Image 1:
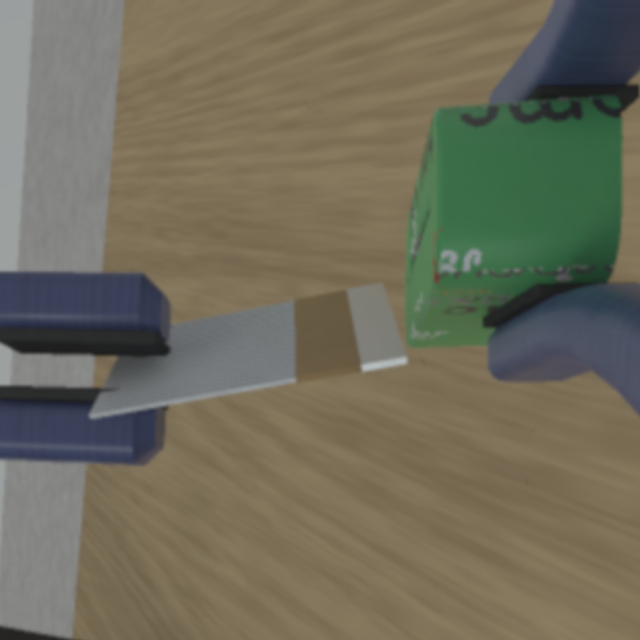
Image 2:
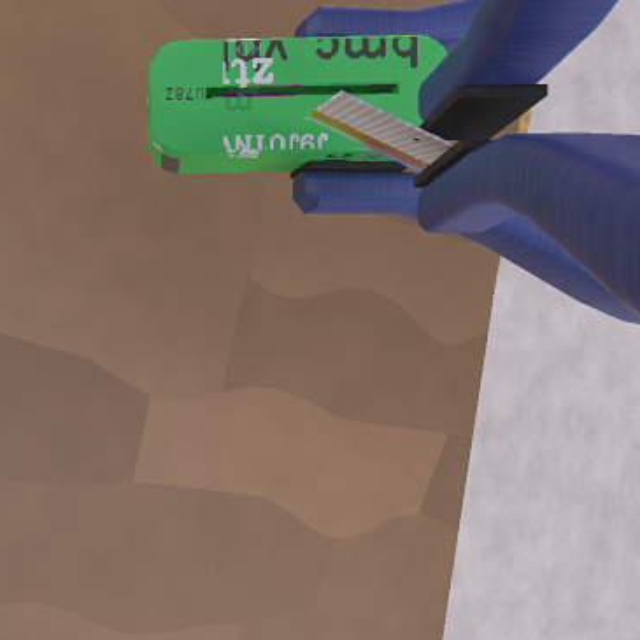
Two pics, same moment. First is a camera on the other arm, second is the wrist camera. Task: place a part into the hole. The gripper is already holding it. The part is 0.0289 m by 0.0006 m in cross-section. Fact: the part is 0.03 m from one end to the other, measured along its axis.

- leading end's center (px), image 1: x=393, y=318
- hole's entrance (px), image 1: x=418, y=240
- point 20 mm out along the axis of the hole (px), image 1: x=240, y=249
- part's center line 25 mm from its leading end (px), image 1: x=154, y=363
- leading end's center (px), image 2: x=392, y=157
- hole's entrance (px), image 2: x=302, y=89
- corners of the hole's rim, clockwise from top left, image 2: x=206, y=87, x=398, y=83, x=398, y=92, x=206, y=96
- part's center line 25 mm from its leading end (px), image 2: x=437, y=146
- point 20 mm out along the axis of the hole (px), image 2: x=326, y=47
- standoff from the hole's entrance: 3 mm
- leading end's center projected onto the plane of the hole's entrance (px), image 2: x=386, y=161
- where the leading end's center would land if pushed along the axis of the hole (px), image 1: x=428, y=317
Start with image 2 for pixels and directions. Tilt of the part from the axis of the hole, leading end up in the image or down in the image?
up
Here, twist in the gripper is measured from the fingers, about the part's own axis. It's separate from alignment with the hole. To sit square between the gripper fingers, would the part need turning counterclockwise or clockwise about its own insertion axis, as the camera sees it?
Counterclockwise
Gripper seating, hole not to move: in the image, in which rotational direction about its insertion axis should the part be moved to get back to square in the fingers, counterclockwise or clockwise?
Counterclockwise
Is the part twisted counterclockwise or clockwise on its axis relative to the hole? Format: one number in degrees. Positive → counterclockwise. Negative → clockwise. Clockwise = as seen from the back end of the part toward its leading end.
-25
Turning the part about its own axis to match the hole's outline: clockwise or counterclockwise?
counterclockwise
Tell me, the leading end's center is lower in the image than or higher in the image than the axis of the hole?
lower
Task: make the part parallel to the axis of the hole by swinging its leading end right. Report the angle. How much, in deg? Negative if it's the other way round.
-1
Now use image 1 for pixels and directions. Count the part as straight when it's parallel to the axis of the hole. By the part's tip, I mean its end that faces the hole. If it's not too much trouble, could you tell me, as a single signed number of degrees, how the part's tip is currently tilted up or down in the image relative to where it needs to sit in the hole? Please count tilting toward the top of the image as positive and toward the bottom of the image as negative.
+9°
